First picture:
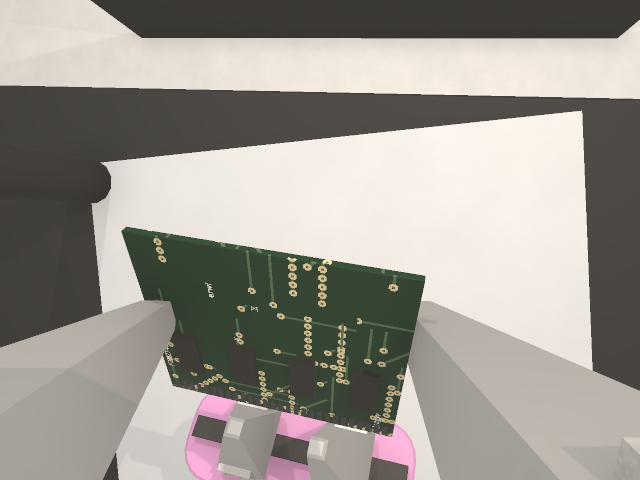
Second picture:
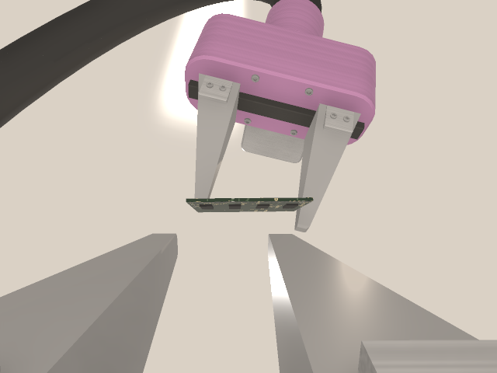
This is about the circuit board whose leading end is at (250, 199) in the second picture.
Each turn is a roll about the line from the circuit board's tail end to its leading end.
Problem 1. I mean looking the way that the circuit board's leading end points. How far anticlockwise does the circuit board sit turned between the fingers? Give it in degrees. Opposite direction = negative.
-14
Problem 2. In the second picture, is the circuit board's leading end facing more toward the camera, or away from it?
Toward
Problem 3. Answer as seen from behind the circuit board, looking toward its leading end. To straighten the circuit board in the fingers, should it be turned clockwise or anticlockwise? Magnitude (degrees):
14° anticlockwise
